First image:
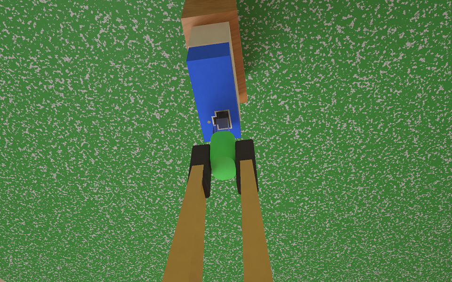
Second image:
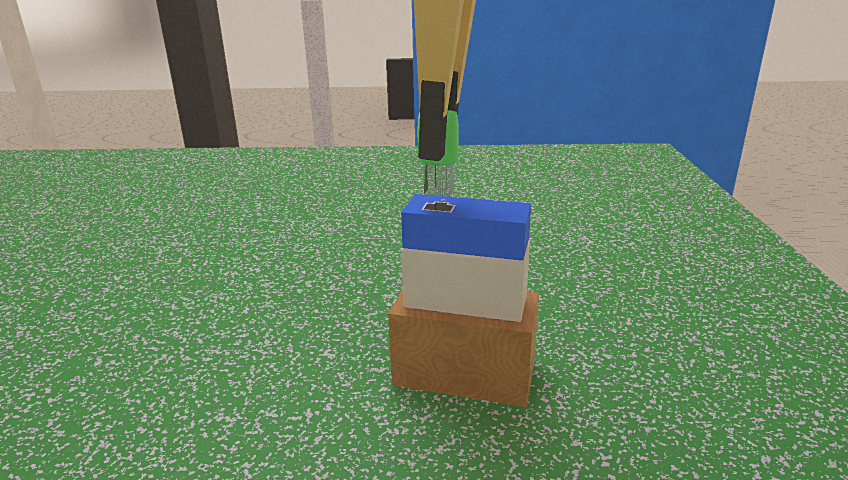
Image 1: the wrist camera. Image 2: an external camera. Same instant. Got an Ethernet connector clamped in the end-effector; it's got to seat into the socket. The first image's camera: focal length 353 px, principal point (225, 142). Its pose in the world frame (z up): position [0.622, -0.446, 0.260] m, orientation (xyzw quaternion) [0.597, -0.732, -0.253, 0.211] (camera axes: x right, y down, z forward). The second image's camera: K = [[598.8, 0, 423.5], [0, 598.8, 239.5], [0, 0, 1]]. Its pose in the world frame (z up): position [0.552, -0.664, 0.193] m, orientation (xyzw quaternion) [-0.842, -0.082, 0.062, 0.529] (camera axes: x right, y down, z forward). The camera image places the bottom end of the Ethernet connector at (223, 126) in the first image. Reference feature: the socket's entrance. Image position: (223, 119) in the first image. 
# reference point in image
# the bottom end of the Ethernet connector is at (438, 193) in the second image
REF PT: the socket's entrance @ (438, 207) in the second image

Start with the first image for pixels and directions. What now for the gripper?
It's lined up and straight, so slide it straight in.
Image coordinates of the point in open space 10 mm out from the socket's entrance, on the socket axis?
(223, 130)
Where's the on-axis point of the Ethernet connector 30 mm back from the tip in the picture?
(223, 161)
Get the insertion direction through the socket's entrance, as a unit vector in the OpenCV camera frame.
[-0.01, -0.62, 0.78]
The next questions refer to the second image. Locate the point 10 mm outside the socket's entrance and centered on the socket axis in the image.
(438, 186)
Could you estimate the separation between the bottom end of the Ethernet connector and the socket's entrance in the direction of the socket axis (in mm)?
6.6 mm
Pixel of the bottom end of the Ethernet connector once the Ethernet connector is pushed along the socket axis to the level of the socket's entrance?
(438, 207)
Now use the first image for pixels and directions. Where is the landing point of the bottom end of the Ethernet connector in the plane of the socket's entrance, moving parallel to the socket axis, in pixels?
(223, 119)
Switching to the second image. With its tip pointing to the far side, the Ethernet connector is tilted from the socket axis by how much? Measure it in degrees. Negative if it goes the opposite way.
-0.1
